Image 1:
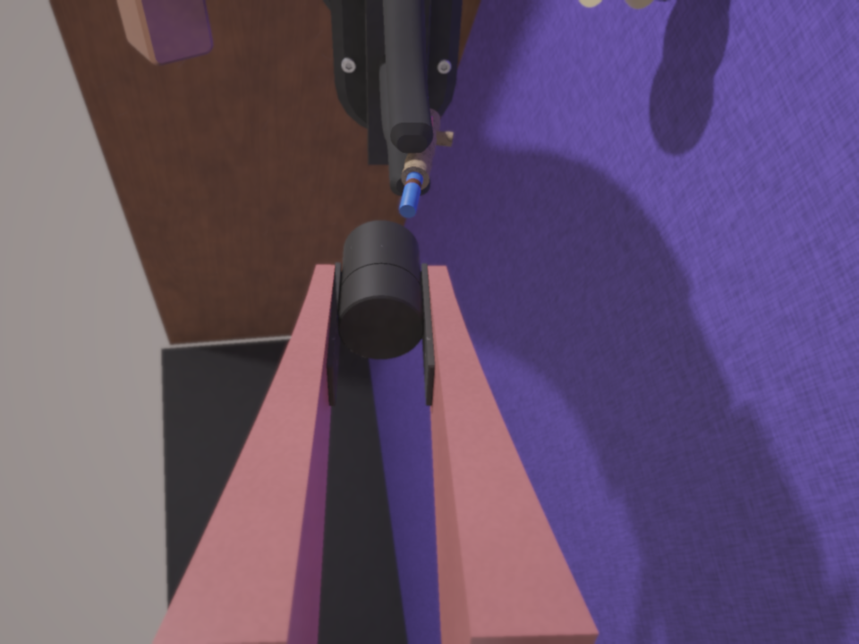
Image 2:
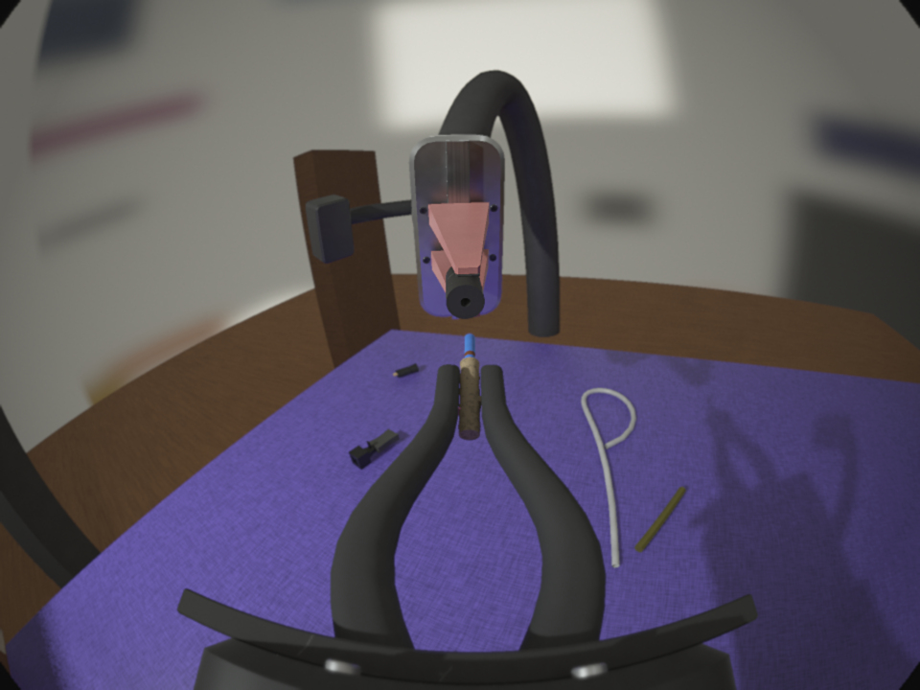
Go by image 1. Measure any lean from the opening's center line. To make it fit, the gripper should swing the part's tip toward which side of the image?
Right
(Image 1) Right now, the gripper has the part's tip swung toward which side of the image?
Left
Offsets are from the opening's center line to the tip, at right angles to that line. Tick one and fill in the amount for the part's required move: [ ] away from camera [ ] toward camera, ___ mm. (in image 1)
Toward camera, 0.8 mm
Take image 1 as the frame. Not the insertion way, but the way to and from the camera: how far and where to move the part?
0.8 mm closer to the camera
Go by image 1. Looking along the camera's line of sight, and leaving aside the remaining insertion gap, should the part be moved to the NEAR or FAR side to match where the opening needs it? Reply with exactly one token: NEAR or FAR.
NEAR
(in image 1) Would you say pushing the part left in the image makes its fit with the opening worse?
No
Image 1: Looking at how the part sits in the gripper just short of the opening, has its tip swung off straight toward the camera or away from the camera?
Its tip has swung 4° away from the camera.
